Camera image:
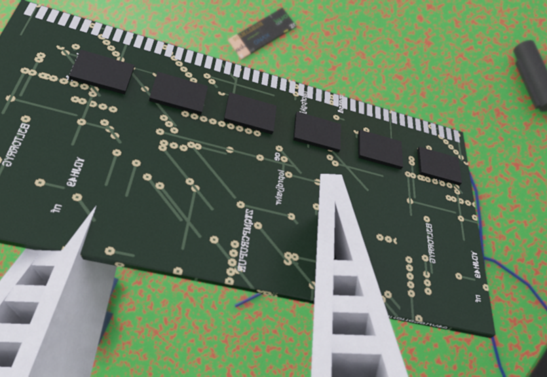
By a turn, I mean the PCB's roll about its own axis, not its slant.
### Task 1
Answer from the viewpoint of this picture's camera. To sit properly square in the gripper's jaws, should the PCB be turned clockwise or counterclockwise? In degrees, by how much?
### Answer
Counterclockwise, 20 degrees

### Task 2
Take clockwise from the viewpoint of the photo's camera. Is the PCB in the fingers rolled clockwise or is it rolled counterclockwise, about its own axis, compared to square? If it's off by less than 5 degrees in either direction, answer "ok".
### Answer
Clockwise
